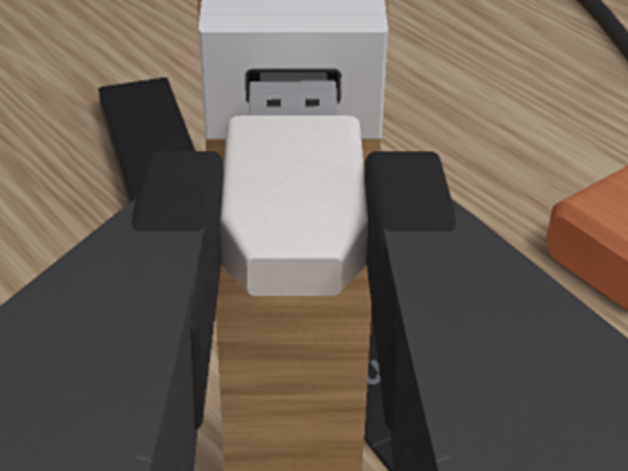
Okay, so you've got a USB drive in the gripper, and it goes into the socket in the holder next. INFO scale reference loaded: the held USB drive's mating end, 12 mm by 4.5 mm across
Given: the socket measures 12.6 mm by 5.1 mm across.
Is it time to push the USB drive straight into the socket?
Yes. It's lined up and straight, so push it straight in.
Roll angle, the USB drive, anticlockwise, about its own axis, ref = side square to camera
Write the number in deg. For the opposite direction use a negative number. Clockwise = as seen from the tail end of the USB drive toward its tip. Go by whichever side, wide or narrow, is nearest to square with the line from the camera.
0
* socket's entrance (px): (293, 87)
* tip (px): (292, 94)
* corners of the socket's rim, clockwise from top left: (248, 71), (337, 71), (337, 102), (249, 102)
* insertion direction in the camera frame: [0.00, -0.63, 0.78]
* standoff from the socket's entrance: 1.8 mm
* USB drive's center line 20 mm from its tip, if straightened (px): (293, 179)
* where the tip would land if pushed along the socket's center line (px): (292, 87)
